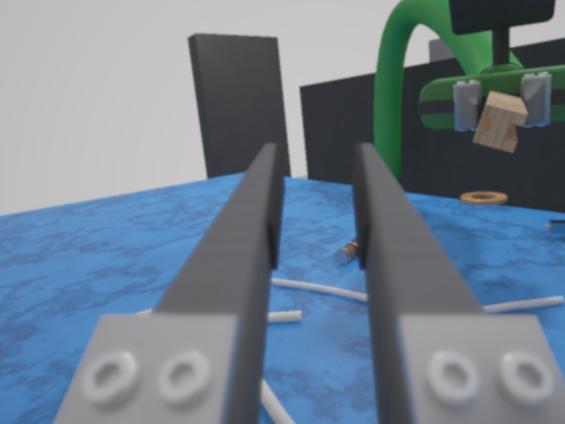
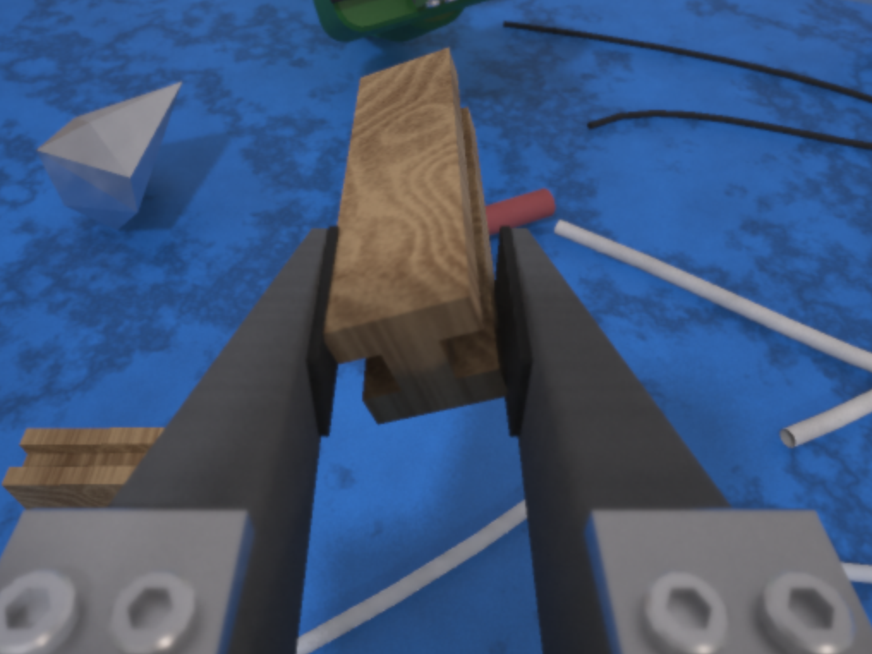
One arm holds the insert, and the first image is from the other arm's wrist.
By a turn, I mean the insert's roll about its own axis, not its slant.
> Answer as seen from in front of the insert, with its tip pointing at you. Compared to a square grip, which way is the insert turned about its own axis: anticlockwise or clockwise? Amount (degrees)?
Clockwise, 19 deg

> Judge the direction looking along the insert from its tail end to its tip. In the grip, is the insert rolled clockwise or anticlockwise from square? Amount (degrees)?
Anticlockwise, 19 deg

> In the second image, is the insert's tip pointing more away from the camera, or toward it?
Away

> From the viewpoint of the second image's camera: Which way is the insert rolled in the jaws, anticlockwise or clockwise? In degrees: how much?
Anticlockwise, 19 deg
